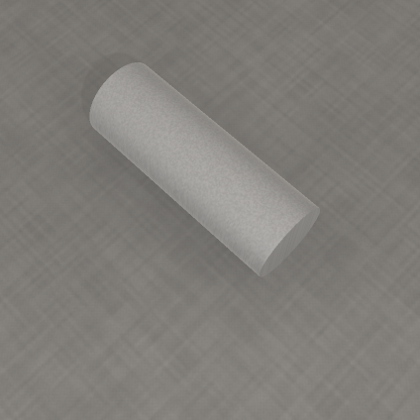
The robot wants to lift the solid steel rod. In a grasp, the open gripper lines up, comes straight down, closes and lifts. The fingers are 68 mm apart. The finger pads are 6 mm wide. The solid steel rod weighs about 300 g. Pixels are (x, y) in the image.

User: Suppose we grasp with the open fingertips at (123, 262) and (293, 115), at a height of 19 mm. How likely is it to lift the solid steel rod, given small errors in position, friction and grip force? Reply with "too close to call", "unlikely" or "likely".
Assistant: too close to call
